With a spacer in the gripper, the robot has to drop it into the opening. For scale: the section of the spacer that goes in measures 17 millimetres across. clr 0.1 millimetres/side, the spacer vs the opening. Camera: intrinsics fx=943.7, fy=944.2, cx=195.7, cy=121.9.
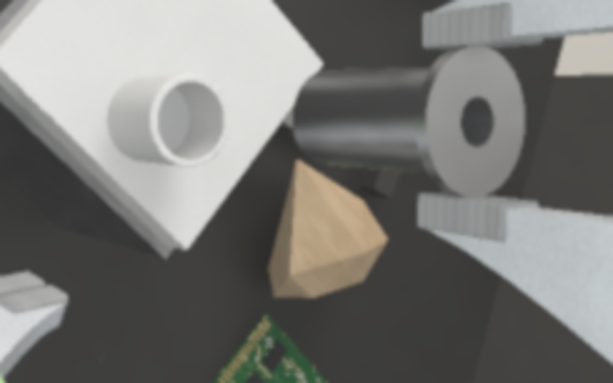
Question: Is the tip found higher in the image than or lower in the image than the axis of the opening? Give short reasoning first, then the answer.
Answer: Tip at [328, 117], opening at [191, 120]
Gap along the axis ≈ 43.7 mm
Pushed straight in, it lands at [199, 113]
Its miss has a component of 7.0 px up in the image
Scale that way ≈ 4.58 px/mm
Offset = 7.0 / 4.58 = 1.5 mm
Answer: Higher

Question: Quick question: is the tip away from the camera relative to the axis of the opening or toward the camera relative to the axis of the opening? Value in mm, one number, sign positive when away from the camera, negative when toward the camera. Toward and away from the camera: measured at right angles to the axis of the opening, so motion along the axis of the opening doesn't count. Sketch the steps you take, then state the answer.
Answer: Tip at [328, 117], opening at [191, 120]
Gap along the axis ≈ 43.7 mm
Pushed straight in, it lands at [199, 113]
Its miss has a component of 8.0 px away from the camera
Scale that way ≈ 3.9 px/mm
Offset = 8.0 / 3.9 = 2.1 mm
Answer: 2.1

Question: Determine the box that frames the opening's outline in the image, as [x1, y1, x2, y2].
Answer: [157, 81, 224, 159]

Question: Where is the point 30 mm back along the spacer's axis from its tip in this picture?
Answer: [462, 121]

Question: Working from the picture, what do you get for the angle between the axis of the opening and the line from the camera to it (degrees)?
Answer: 31°

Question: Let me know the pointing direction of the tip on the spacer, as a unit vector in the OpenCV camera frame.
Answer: [-0.57, -0.03, 0.82]

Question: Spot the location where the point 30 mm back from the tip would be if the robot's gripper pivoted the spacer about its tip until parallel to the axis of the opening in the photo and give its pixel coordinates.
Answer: [454, 120]
